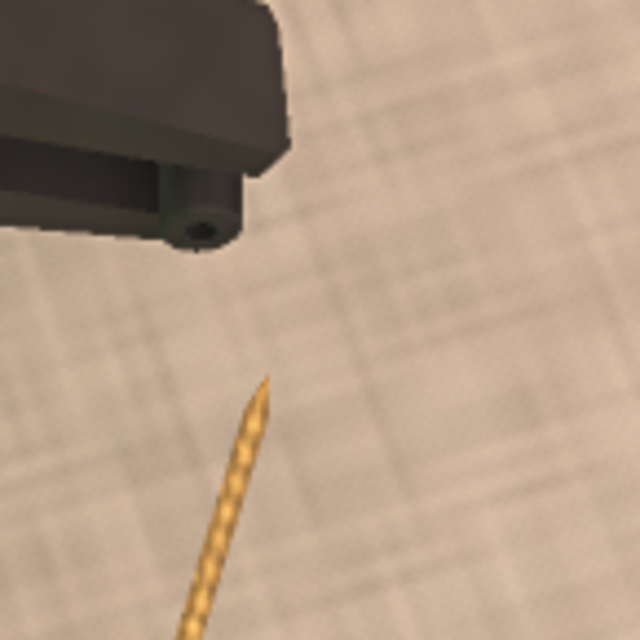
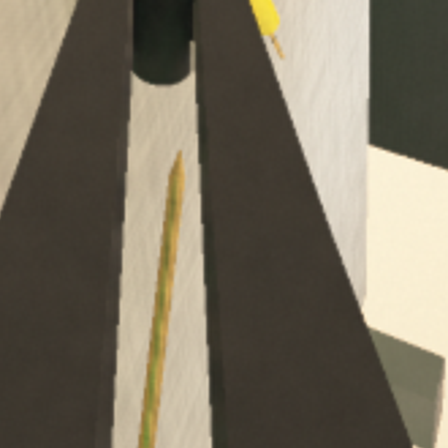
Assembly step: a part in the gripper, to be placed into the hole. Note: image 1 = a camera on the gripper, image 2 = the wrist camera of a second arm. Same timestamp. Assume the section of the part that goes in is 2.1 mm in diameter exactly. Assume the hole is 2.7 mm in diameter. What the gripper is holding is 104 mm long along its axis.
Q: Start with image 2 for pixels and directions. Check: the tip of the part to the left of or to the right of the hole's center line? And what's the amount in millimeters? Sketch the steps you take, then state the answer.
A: Tip at (180, 150), hole at (161, 71)
Gap along the axis ≈ 13.0 mm
Pushed straight in, it lands at (183, 53)
Its miss has a component of 21.7 px to the right
Scale that way ≈ 8.34 px/mm
Offset = 21.7 / 8.34 = 2.6 mm
Final answer: Right, 2.6 mm

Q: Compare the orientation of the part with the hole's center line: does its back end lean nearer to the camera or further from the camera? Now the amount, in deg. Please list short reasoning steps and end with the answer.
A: Tip at (180, 150)
30 mm back along its center line: (150, 407)
If it were straight, that would be at (172, 361)
The difference has a component of 56.9 px nearer to the camera
At about 6.81 px/mm, that's 56.9 / 6.81 = 8.4 mm
Its back end leans asin(8.4 / 30) = 16° that way, so its tip points further from the camera
Final answer: Nearer, 16°

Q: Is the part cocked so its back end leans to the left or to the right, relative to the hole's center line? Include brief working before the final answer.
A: Tip at (180, 150)
30 mm back along its center line: (150, 407)
If it were straight, that would be at (172, 361)
The difference has a component of 20.6 px to the left
At about 8.0 px/mm, that's 20.6 / 8.0 = 2.6 mm
Its back end leans asin(2.6 / 30) = 5° that way, so its tip points to the right
Final answer: Left

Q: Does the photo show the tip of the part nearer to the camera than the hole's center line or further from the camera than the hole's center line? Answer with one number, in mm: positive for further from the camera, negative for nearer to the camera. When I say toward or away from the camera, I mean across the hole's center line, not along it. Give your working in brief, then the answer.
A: Image 2: tip at (180, 150), hole at (161, 71)
Image 1: tip at (267, 377), hole at (200, 232)
Let g be the gap along the axis, d the offset away from image 2's camera, and s the offset to the right in image 2
s ≈ 2.6 mm
In image 2 it looks 9.0 mm out along the axis: 0.86 g - 0.51 d + 0.01 s = 9.0
In image 1 it looks 5.2 mm across the axis (right is positive): 0.87 d + 0.49 s = 5.2
Solving: g = 13.1 mm, d = 4.5 mm
Final answer: 4.5
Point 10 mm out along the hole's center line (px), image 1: (202, 345)
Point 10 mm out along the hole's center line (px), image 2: (158, 148)
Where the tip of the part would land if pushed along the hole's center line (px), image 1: (264, 228)

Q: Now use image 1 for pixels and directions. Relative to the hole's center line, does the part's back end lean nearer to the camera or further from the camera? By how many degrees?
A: Nearer, 4°

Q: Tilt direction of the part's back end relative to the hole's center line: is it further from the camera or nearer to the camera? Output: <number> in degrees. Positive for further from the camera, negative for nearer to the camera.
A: -4
